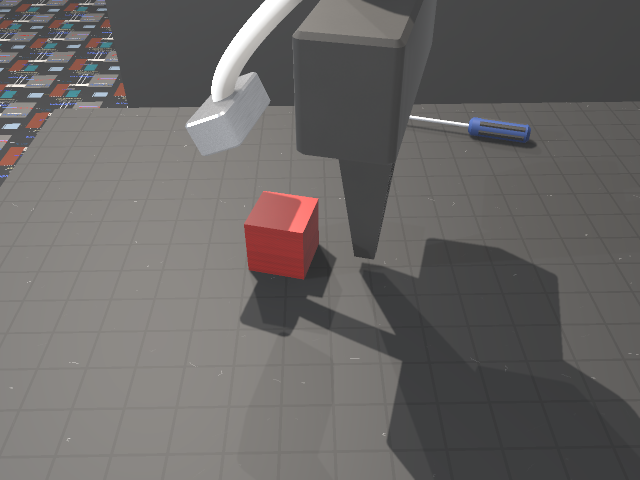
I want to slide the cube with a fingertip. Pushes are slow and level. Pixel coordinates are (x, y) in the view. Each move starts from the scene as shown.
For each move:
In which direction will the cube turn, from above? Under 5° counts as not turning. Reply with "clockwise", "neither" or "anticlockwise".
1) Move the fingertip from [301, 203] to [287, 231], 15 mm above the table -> neither
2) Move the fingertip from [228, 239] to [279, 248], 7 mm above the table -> neither
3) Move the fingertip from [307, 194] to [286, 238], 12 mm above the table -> neither
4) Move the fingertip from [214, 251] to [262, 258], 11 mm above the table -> anticlockwise
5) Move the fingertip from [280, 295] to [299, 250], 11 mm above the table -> anticlockwise
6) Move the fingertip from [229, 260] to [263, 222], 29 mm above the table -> clockwise
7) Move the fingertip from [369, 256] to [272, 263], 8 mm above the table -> clockwise
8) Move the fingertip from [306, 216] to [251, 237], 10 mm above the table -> anticlockwise
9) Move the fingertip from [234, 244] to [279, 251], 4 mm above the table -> neither
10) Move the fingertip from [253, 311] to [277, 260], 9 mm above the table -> neither
